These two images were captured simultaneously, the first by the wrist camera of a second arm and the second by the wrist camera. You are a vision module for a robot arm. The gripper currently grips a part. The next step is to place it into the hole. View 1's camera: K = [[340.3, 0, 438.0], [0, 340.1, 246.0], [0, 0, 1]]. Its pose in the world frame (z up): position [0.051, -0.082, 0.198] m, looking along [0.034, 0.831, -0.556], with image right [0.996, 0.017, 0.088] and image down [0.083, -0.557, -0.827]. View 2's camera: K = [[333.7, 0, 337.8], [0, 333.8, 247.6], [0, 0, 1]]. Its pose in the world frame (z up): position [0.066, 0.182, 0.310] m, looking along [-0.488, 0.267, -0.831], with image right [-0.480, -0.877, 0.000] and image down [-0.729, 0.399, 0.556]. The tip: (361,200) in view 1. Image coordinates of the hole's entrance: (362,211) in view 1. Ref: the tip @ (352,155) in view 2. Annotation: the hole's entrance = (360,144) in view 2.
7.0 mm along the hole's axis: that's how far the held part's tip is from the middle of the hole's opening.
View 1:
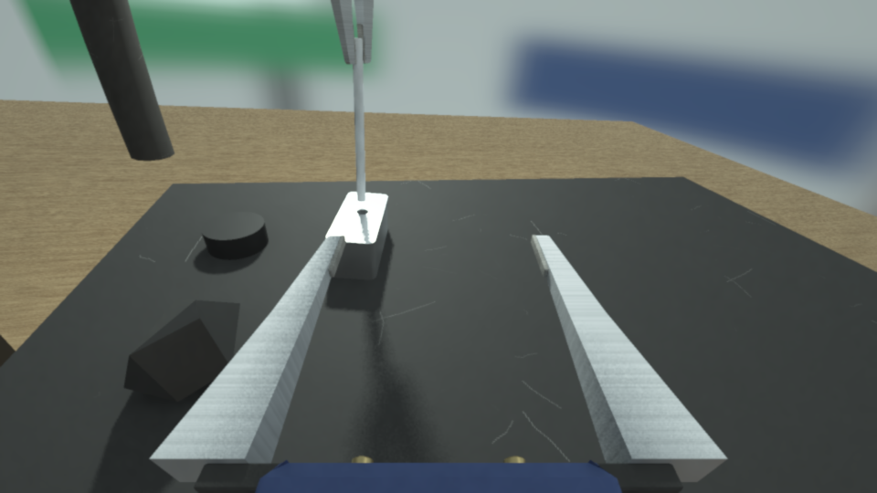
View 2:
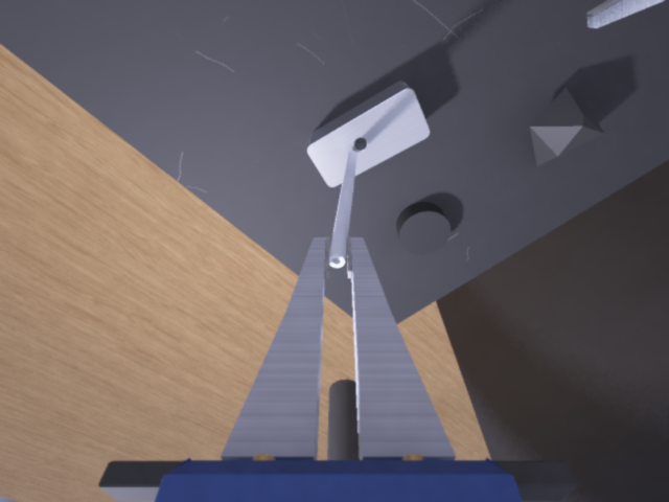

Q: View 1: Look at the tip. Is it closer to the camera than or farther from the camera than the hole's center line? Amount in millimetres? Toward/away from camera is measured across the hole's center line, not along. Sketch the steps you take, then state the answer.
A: View 1: tip at (361,200), hole at (362,211)
View 2: tip at (352,155), hole at (360,144)
Let g be the gap along the axis, d the offset away from view 1's camera, and s the offset to the right in view 1
s ≈ -0.6 mm
In view 1 it looks 10.7 mm out along the axis: 0.88 g + 0.48 d = 10.7
In view 2 it looks -8.1 mm across the axis (right is positive): -0.88 d - 0.48 s = -8.1
Solving: g = 7.0 mm, d = 9.5 mm
Final answer: farther, 9.5 mm
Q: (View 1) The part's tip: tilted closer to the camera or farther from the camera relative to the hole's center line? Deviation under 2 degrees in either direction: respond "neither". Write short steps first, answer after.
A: If it were straight, the part would be seen about 63° from end-on
It's seen about 70° from end-on
Its rear end leans 70 - 63 = 7° farther from the camera, so its tip points closer to the camera
Final answer: closer
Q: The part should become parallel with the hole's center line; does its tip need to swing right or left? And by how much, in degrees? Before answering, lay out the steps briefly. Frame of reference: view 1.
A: Tip at (361,200)
50 mm back along its center line: (360,147)
If it were straight, that would be at (359,149)
The difference has a component of 0.8 px right
At about 1.16 px/mm, that's 0.8 / 1.16 = 0.7 mm
Its rear end leans asin(0.7 / 50) = 1° that way, so its tip points left
Final answer: right, 1 degree
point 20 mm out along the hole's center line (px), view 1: (361,192)
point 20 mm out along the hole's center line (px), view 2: (362,152)
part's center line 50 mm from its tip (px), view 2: (348,183)
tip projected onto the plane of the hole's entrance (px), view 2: (352,152)
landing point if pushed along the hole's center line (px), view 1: (361,206)
